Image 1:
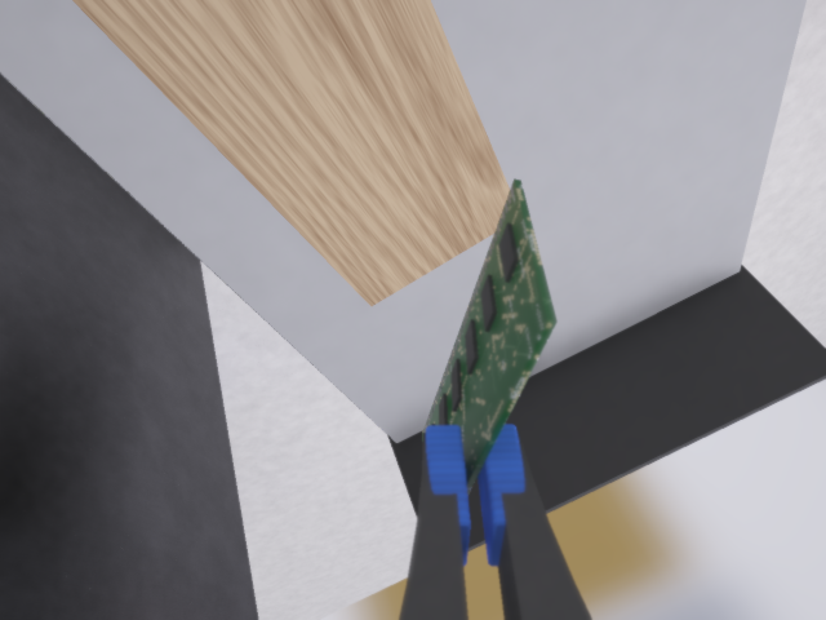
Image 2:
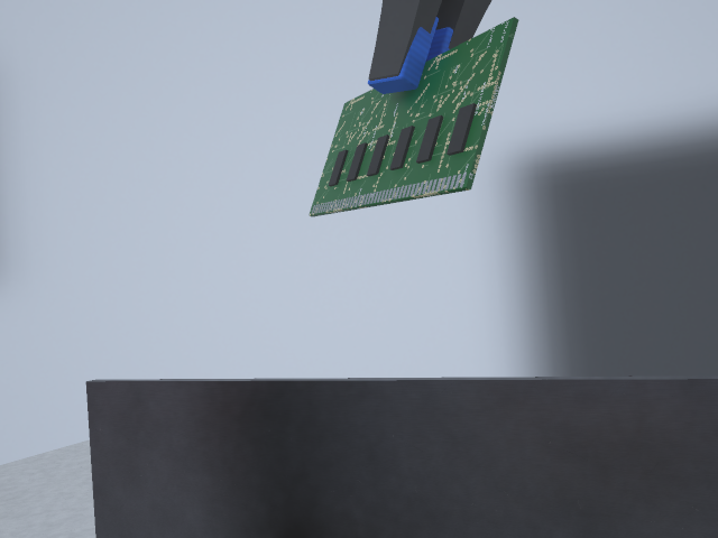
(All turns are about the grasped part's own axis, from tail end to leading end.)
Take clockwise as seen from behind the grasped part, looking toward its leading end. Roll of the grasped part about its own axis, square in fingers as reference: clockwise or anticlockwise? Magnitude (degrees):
clockwise, 12°
